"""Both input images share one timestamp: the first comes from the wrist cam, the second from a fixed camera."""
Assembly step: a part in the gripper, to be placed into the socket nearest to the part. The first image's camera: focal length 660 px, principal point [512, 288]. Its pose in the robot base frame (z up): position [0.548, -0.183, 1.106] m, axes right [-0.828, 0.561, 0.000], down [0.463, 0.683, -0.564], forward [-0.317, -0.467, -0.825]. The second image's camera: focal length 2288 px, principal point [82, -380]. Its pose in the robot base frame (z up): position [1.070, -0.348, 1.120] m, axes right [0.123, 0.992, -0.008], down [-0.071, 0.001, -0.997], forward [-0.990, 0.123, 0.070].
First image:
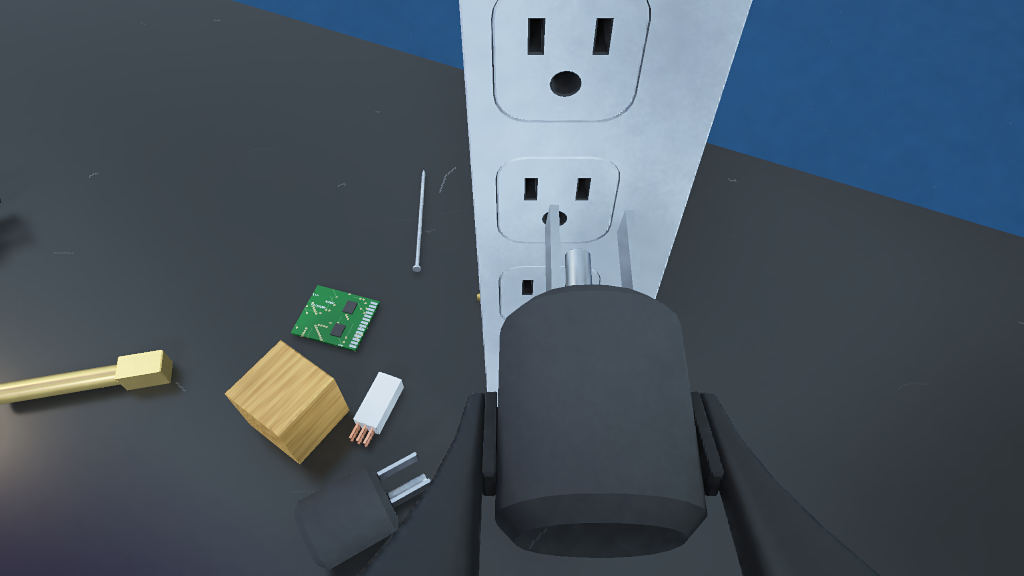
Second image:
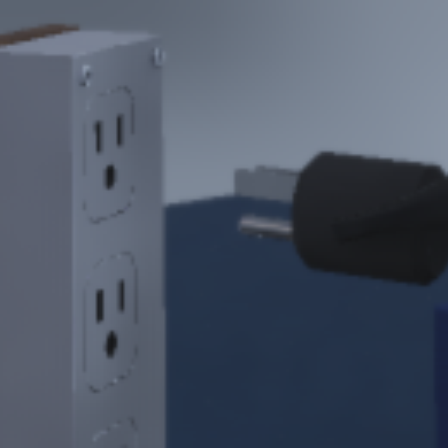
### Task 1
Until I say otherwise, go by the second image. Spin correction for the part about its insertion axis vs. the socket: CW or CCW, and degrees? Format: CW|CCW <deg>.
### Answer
CCW 5

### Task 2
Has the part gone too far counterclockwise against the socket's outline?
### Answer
No

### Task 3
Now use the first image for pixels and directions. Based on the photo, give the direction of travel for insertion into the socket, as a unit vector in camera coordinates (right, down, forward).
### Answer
[0.00, -0.83, 0.56]

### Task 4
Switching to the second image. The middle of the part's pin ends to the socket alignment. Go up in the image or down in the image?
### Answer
up

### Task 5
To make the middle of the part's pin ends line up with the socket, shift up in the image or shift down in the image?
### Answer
up

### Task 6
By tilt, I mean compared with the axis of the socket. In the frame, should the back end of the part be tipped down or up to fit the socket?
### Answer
up

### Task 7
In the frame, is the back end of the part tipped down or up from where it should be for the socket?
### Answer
down

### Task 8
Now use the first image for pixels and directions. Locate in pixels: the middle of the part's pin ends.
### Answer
[583, 235]

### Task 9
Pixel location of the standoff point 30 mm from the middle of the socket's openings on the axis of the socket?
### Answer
[575, 169]

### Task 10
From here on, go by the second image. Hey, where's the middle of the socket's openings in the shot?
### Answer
[109, 154]

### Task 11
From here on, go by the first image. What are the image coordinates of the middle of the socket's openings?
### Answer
[567, 59]

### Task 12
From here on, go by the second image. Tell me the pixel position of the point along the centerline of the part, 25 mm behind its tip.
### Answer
[337, 212]

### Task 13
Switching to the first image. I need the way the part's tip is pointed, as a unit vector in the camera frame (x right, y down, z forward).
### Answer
[0.01, -0.85, 0.53]

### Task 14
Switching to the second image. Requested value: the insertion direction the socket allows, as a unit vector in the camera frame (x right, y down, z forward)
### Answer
[-0.89, 0.04, 0.45]

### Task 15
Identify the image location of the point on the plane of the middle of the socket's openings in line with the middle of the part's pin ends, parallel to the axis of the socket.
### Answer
[112, 189]

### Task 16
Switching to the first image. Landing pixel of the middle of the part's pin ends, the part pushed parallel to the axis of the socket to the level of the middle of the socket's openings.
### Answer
[572, 97]

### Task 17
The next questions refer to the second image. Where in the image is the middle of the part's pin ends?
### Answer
[244, 200]

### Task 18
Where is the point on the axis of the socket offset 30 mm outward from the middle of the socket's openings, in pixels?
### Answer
[216, 162]

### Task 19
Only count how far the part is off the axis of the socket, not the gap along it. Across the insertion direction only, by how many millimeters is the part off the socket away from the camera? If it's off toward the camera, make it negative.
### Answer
+3.4 mm

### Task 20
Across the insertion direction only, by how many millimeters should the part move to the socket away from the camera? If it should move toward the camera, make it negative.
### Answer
-3.4 mm
